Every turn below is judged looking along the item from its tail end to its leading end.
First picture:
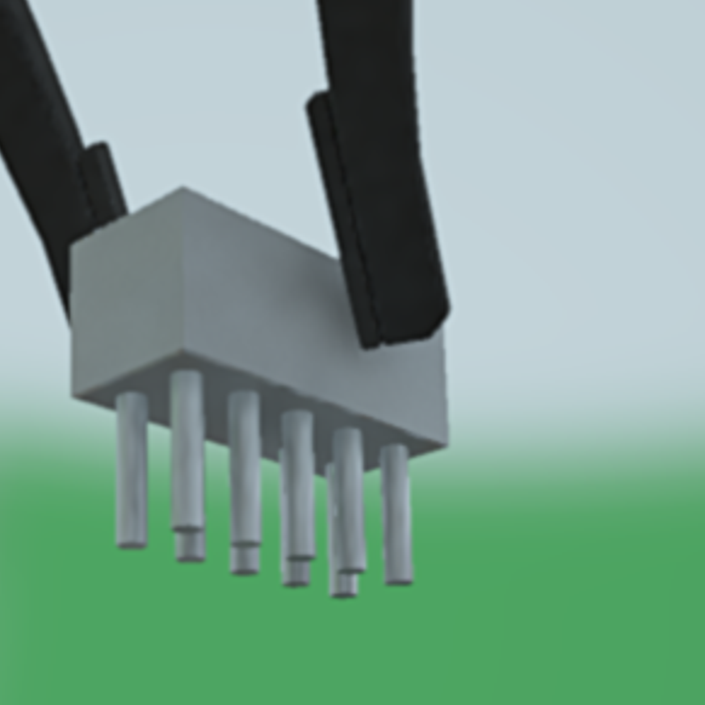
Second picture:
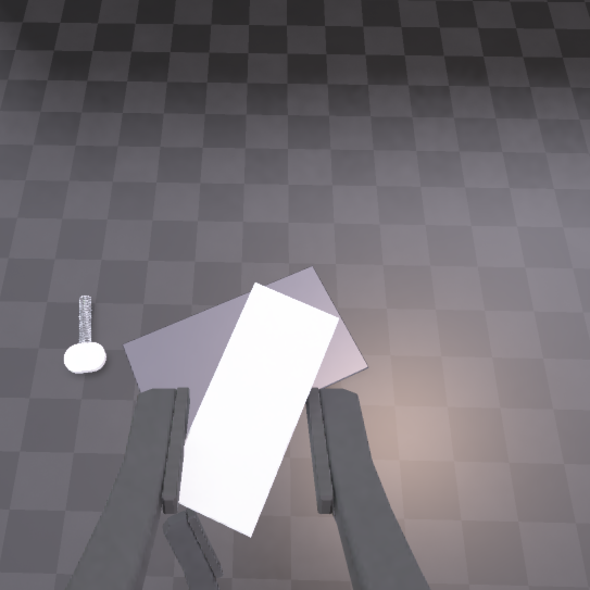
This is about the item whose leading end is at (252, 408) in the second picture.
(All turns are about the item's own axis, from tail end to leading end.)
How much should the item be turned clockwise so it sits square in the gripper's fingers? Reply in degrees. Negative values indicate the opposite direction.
-24
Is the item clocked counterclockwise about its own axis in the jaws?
no
